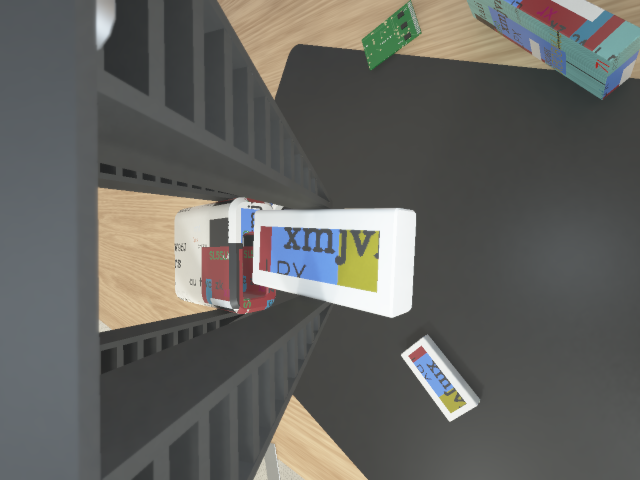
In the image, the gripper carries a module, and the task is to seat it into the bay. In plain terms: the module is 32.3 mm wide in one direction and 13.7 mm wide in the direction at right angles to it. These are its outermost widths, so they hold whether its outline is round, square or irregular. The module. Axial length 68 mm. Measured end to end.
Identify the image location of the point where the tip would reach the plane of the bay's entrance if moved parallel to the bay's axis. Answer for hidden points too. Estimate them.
(239, 247)
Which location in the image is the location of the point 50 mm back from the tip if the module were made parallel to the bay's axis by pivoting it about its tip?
(357, 245)
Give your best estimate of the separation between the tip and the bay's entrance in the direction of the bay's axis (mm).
20 mm
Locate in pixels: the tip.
(265, 246)
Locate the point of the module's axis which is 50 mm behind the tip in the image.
(357, 257)
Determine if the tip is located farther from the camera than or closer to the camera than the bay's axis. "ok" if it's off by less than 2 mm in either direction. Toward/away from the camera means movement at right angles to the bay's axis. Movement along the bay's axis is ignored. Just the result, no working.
closer
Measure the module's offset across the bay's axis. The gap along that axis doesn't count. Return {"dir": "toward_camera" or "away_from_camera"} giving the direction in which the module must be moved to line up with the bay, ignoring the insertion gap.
{"dir": "away_from_camera"}
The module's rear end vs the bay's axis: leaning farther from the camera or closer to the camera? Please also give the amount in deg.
0 degrees
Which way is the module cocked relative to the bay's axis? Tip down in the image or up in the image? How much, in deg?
up, 5 degrees
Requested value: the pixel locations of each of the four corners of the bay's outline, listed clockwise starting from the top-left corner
(243, 232), (266, 233), (267, 295), (244, 299)
